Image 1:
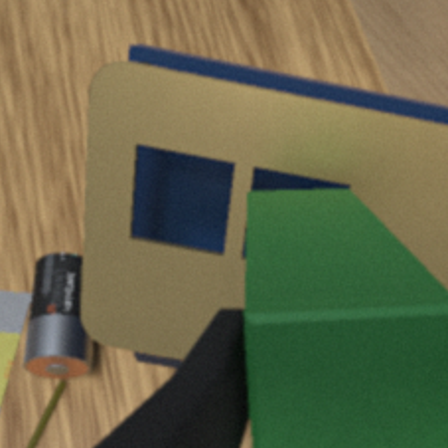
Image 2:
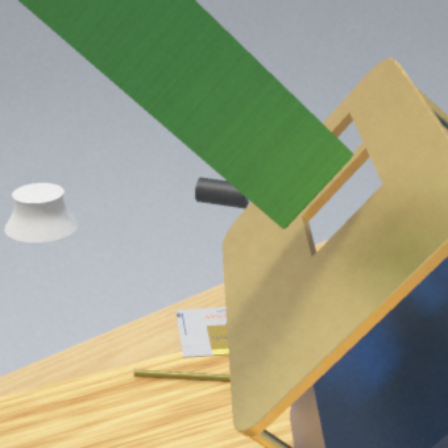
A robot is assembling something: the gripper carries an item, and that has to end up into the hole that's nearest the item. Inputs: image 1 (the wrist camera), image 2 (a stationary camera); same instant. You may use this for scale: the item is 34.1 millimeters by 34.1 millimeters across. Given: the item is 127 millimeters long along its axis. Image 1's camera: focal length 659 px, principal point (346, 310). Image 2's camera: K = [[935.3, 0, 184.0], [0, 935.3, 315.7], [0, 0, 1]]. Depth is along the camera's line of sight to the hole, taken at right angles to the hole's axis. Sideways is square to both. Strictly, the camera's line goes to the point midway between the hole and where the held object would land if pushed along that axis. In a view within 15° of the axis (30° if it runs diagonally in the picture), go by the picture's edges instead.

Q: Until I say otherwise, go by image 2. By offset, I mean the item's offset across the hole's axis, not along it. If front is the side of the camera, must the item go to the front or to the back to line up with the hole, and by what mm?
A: To the back, 3.1 mm.
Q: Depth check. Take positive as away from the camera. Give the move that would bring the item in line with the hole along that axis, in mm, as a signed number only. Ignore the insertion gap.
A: +3.1
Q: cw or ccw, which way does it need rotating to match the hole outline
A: cw
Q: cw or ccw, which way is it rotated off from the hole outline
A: ccw
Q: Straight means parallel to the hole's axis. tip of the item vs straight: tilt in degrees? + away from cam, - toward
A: +9°
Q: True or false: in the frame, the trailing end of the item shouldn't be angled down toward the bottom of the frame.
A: False
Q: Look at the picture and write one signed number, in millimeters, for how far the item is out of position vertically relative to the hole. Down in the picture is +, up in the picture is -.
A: +1.4 mm
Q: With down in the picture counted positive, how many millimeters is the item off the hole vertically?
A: 1.4 mm
